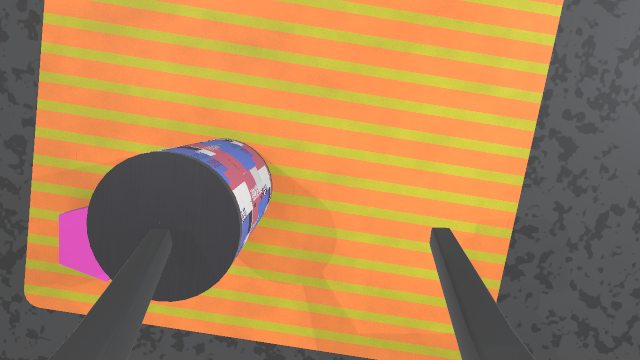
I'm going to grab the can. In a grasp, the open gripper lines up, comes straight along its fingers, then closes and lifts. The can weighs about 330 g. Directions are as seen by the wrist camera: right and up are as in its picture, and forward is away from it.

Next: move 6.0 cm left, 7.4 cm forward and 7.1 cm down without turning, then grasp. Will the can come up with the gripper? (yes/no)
no

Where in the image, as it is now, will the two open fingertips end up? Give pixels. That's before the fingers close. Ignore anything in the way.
(108, 344) and (292, 343)

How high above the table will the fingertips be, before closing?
6.9 cm
